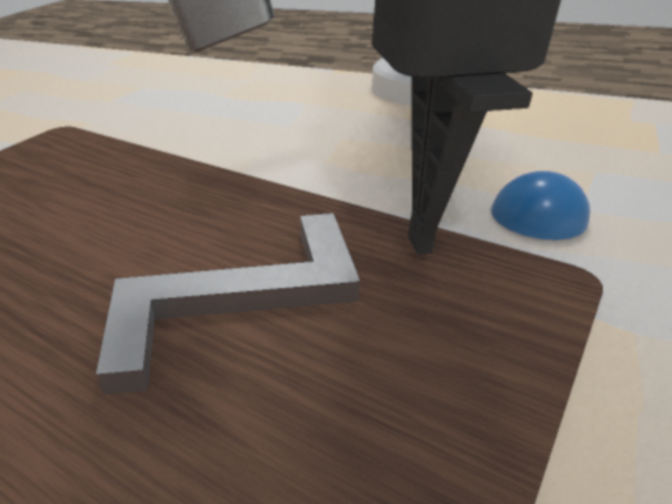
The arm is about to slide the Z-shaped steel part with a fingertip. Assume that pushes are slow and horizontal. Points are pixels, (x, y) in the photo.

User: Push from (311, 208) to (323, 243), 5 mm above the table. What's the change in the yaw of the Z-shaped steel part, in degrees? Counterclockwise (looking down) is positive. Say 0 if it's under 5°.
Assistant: -12
